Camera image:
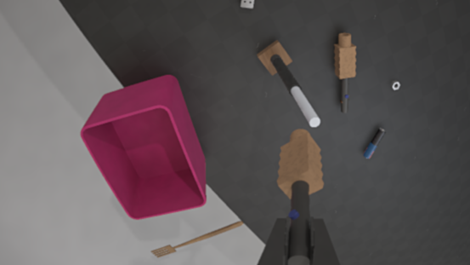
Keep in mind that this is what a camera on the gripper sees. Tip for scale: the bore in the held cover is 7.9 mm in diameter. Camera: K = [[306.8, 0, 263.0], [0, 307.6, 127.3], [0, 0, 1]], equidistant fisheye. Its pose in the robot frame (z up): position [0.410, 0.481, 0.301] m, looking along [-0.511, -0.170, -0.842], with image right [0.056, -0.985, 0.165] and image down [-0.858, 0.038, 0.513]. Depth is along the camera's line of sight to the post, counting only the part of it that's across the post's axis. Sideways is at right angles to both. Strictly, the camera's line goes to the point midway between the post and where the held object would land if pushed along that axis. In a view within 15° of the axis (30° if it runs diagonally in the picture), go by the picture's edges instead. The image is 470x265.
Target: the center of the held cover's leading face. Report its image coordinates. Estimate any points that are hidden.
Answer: (300, 137)

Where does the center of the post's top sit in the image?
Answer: (314, 122)

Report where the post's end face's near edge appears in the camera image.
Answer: (312, 118)

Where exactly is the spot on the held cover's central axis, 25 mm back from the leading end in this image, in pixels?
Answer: (300, 161)

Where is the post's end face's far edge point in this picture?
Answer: (316, 126)

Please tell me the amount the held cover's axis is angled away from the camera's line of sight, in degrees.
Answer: 32

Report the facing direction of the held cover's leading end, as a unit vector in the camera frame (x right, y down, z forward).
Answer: [0.10, -0.50, 0.86]

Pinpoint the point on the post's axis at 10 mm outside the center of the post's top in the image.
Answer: (319, 130)

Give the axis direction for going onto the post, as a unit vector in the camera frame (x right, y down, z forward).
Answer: [-0.17, -0.51, 0.84]

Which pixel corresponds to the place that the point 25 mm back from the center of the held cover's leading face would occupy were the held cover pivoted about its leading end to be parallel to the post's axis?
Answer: (312, 161)

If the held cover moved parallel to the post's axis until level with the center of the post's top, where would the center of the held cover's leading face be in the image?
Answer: (297, 131)

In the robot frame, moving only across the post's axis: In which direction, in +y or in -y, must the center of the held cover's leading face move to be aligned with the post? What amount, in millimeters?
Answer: 11.3 mm -y

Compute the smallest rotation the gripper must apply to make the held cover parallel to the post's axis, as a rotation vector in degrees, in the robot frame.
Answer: [15, 0, 0]

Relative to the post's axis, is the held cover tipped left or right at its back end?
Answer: left

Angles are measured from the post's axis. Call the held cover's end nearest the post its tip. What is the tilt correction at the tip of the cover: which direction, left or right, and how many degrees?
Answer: Left, 13°

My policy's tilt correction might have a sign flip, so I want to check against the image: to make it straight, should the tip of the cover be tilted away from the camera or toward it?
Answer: The tip should be tilted toward the camera.

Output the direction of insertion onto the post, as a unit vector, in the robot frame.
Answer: [0.00, 0.00, -1.00]

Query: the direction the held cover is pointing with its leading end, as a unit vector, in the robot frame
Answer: [0.00, -0.26, -0.96]

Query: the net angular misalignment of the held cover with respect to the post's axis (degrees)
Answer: 15
